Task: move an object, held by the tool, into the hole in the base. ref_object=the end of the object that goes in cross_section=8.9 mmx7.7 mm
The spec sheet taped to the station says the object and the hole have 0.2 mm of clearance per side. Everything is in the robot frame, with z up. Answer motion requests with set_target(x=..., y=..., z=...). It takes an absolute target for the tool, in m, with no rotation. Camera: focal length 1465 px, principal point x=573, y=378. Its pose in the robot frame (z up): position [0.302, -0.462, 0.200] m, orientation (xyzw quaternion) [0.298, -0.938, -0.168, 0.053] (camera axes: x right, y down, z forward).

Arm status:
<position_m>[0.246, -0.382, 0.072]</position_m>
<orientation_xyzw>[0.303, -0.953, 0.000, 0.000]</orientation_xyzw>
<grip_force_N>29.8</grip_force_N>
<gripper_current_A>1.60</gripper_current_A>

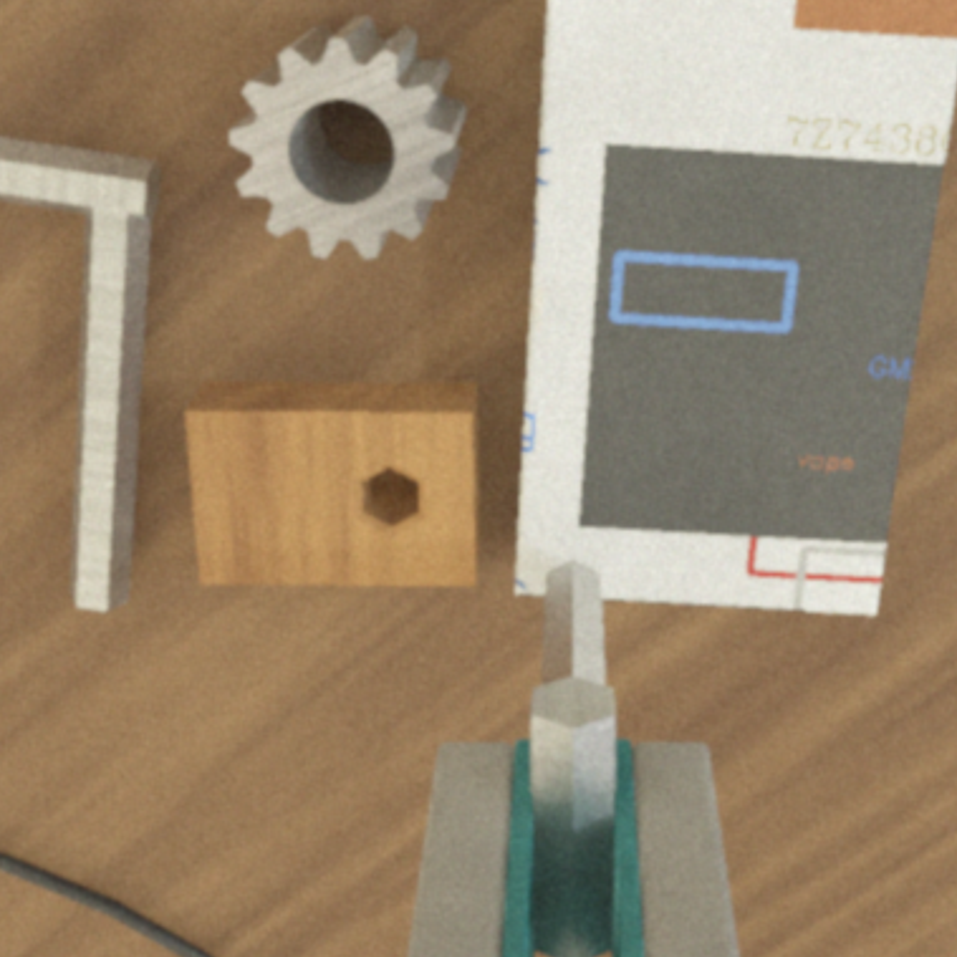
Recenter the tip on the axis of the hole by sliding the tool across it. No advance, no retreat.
set_target(x=0.273, y=-0.375, z=0.072)
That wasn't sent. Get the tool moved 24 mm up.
set_target(x=0.246, y=-0.382, z=0.096)
